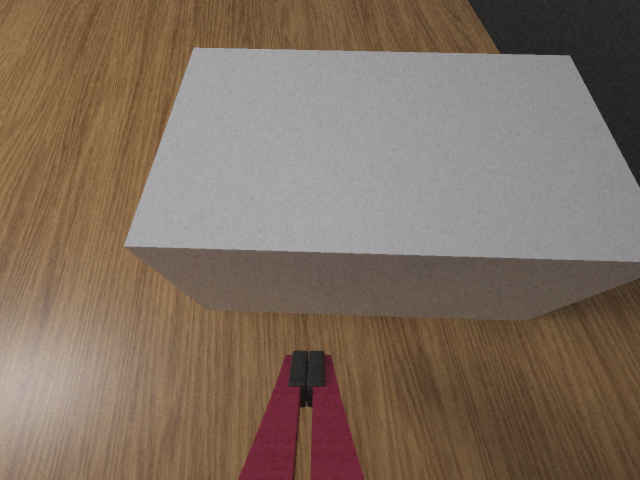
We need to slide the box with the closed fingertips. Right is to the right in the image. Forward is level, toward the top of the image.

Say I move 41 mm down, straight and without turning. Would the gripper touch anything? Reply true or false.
false
